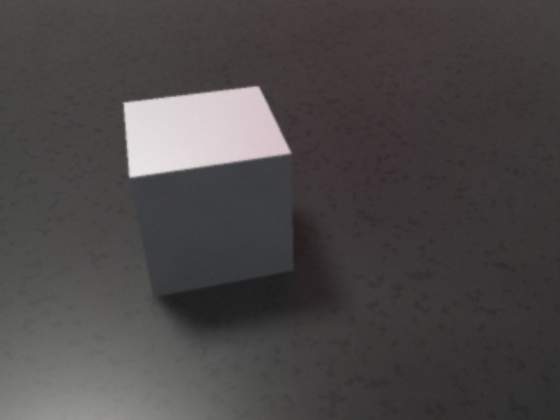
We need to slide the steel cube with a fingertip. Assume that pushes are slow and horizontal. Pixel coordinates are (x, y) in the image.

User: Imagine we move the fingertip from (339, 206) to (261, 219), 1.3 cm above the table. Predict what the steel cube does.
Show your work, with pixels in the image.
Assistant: In the image, it goes mostly left.
The center of mass is at (208, 186). Projected to the push's height, it's at (210, 205).
The push's line passes below the center of mass.
Pushing left, below the center of mass, turns it clockwise.
Answer: It slides, and turns clockwise by about 20° (seen from above).
